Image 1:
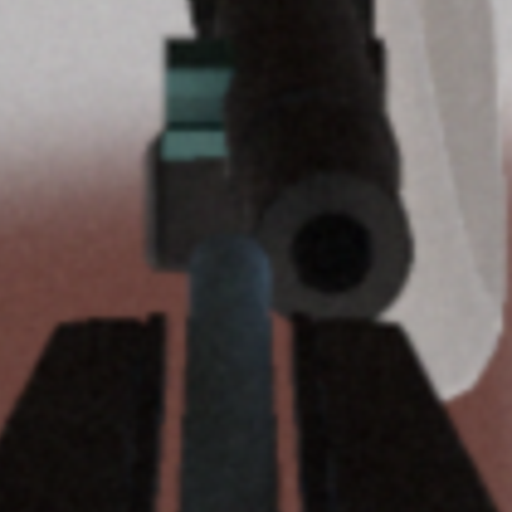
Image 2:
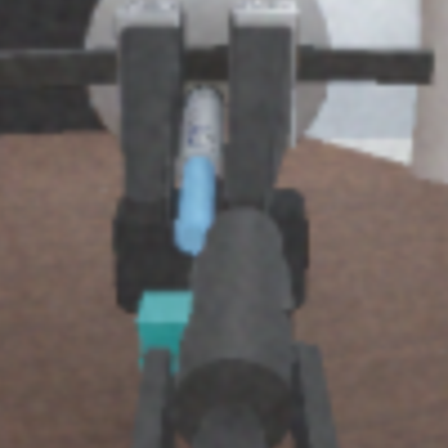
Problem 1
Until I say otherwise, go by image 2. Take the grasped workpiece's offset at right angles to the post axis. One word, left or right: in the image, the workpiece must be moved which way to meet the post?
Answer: left
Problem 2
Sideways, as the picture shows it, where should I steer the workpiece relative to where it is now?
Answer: Further left
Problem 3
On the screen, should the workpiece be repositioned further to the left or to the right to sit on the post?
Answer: It should be repositioned further to the left.
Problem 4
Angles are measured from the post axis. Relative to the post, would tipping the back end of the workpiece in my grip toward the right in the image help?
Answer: Yes
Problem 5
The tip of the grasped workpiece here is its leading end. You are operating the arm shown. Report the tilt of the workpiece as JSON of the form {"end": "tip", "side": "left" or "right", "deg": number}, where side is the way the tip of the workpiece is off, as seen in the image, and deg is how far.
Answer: {"end": "tip", "side": "right", "deg": 2}
